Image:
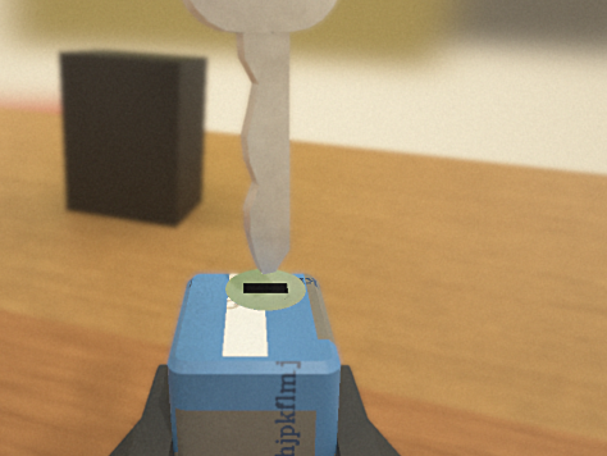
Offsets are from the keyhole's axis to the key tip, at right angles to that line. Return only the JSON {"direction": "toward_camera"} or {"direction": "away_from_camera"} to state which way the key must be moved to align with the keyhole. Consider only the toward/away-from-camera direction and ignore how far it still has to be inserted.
{"direction": "away_from_camera"}
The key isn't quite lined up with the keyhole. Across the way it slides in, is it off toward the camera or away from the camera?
toward
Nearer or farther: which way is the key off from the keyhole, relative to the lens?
Nearer
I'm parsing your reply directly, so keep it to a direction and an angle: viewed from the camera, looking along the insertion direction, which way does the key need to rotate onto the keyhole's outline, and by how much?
clockwise 21.8°
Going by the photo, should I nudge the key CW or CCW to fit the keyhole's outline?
Nudge it 21.8° CW.
